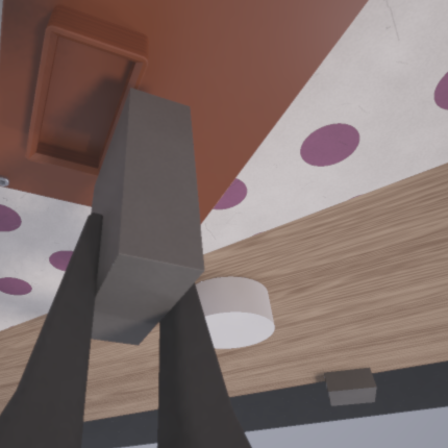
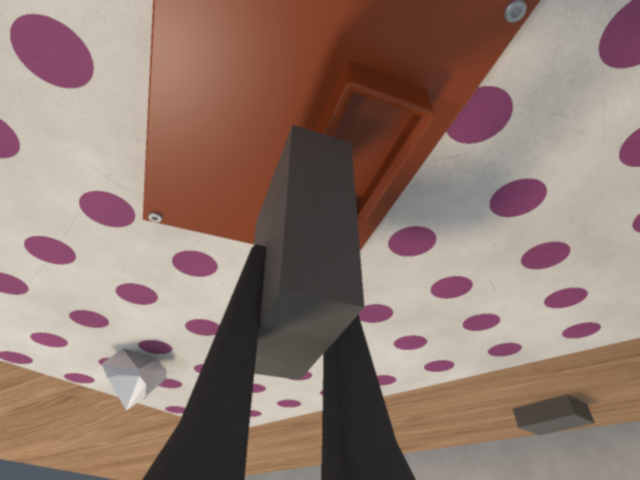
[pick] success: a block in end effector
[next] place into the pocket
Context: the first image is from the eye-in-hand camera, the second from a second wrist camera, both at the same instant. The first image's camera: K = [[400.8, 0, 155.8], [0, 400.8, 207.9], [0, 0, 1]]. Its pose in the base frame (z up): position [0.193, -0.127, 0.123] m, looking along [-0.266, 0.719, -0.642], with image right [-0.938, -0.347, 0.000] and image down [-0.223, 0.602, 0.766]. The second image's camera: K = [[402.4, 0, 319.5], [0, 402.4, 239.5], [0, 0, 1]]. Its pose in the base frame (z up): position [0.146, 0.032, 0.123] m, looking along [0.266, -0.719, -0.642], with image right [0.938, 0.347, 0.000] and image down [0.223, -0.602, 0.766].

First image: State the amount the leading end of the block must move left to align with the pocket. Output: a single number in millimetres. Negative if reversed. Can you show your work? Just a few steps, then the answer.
Leading end at [137, 149], pocket at [80, 115]
Gap along the axis ≈ 13.0 mm
Pushed straight in, it lands at [138, 122]
Its miss has a component of 59.2 px right
Scale that way ≈ 3.14 px/mm
Offset = 59.2 / 3.14 = 18.9 mm
Answer: 18.9
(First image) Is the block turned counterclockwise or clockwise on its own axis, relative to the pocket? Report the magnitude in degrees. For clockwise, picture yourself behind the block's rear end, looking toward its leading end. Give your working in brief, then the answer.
Across its leading end, its midline runs from [110, 142] to [163, 157]
Matched to the pocket, that would run from [110, 142] to [163, 157]
So it's rolled about 0°
Answer: 0 degrees
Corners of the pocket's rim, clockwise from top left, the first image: [56, 39], [135, 65], [97, 172], [34, 156]
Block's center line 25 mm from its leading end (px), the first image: [134, 213]
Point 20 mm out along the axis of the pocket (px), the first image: [71, 158]
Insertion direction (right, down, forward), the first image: [0.00, -0.77, 0.64]
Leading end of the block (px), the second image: [299, 185]
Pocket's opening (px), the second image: [357, 165]
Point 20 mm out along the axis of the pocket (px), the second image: [361, 208]
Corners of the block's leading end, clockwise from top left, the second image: [292, 124], [351, 142], [304, 232], [256, 220]
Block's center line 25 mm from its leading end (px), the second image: [296, 249]
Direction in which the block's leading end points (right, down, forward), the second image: [0.00, -0.77, 0.64]
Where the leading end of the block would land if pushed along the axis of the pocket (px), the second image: [300, 158]
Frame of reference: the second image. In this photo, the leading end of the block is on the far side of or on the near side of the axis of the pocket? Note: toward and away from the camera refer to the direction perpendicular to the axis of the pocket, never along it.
Near side
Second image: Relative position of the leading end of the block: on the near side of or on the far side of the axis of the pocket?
Near side
